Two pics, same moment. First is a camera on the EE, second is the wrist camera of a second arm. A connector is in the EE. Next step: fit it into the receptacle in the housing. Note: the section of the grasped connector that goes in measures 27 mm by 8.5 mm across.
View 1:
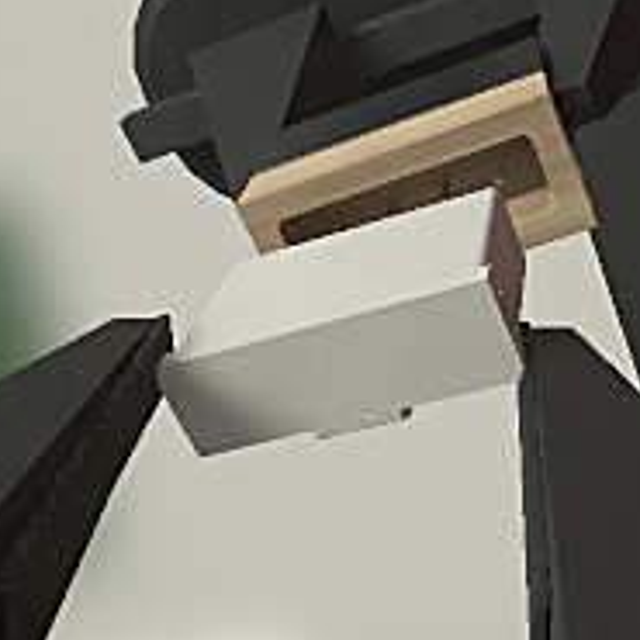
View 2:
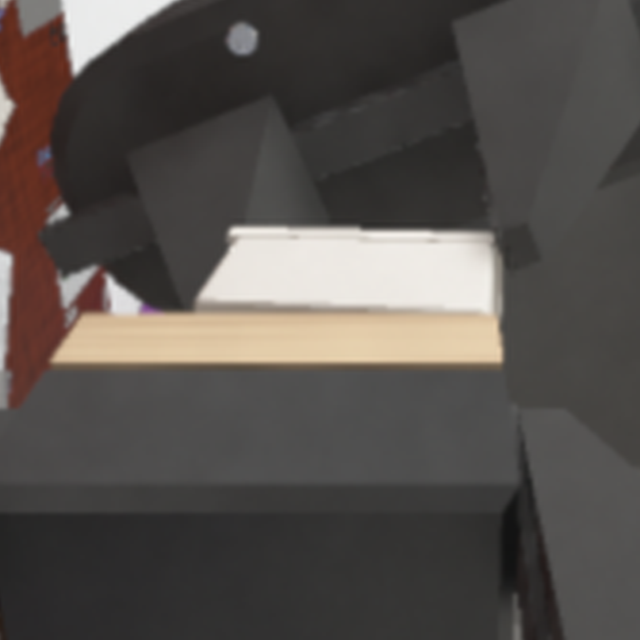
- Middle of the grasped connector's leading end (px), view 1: (378, 263)
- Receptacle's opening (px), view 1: (416, 216)
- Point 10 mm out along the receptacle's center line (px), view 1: (408, 263)
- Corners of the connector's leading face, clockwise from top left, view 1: (232, 262), (497, 184), (529, 264), (270, 335)
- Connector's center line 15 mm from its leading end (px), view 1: (339, 358)
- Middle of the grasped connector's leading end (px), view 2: (339, 347)
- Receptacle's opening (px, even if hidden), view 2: (294, 395)
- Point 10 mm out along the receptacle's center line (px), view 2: (306, 338)
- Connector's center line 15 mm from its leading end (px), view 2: (364, 278)
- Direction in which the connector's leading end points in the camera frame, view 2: [-0.10, 0.37, -0.92]
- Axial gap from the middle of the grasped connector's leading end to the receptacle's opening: 8 mm
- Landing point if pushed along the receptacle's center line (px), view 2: (332, 394)
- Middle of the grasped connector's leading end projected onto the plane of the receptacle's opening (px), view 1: (386, 226)
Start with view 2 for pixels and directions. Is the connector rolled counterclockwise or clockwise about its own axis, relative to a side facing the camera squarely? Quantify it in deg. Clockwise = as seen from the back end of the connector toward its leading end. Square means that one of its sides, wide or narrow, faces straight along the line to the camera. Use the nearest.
Clockwise, 20 degrees
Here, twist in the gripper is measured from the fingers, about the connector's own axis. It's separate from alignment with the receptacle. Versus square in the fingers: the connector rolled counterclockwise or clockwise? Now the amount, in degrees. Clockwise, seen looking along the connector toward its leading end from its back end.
Counterclockwise, 21 degrees
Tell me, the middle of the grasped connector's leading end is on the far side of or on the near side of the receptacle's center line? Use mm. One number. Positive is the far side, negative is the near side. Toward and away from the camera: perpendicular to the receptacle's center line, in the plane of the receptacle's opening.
-1
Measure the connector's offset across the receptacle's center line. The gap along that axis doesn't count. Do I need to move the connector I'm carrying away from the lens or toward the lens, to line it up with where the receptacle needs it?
I need to move it away from the lens.
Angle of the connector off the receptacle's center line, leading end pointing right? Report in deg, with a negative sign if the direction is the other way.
-5
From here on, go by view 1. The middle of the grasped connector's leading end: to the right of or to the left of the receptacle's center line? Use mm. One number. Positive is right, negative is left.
-3
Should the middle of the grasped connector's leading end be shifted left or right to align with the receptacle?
Right
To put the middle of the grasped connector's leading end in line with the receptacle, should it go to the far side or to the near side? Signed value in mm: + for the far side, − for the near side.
-2
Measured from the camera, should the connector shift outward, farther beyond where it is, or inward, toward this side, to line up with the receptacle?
Inward
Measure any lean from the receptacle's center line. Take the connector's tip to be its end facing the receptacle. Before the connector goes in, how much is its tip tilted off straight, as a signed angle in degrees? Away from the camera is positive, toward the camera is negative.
-3°
